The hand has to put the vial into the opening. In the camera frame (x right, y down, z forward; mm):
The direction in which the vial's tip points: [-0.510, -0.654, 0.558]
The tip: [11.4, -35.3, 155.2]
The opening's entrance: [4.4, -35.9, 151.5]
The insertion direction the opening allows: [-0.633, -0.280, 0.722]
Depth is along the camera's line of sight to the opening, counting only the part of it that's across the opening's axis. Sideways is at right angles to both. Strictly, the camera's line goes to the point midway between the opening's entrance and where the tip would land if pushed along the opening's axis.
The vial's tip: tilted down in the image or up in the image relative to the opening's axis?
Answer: Up
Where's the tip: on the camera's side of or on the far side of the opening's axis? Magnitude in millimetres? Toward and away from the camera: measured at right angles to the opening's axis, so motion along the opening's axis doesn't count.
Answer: 7.7 mm to the far side
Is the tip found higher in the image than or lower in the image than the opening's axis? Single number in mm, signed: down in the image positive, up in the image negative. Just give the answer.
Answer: 0.3
